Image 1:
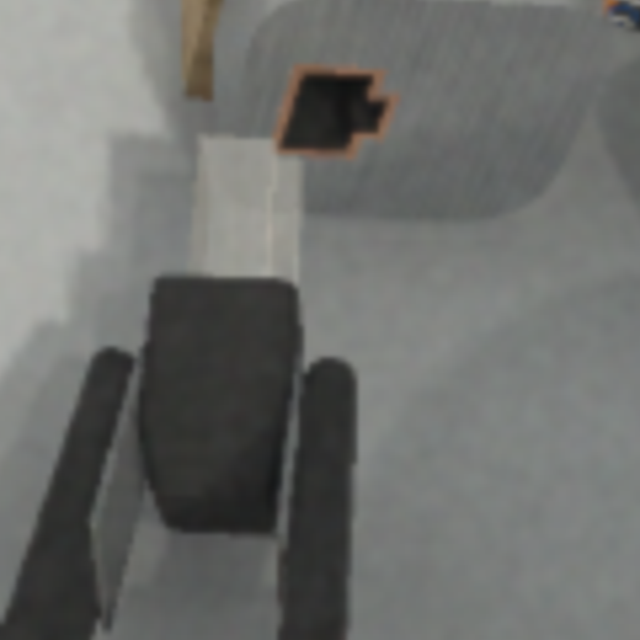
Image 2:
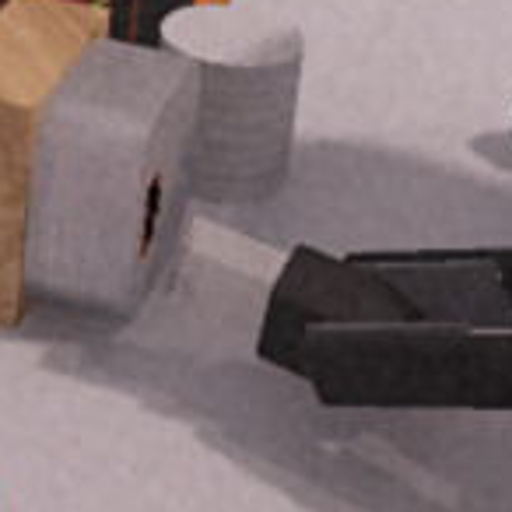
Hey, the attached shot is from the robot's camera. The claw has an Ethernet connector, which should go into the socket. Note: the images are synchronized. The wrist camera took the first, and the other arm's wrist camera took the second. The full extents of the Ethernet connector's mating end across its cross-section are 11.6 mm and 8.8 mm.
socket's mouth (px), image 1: [325, 112]
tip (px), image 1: [241, 167]
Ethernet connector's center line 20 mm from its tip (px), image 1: [226, 358]
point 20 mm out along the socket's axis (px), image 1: [345, 278]
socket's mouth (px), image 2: [149, 214]
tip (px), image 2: [180, 256]
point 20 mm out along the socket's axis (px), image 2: [279, 244]
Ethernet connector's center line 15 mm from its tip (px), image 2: [275, 298]
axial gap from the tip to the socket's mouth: 7.2 mm
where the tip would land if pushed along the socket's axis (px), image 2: [133, 245]
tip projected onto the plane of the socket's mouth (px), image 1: [238, 110]
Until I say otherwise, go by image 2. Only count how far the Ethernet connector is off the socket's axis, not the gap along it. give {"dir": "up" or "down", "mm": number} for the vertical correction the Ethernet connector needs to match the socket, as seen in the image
{"dir": "up", "mm": 5.0}
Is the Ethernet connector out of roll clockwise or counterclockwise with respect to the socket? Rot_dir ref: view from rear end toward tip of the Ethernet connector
counterclockwise
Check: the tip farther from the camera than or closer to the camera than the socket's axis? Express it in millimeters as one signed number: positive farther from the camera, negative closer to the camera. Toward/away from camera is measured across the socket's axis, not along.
-6.9
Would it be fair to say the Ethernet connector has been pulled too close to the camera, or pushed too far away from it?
pulled
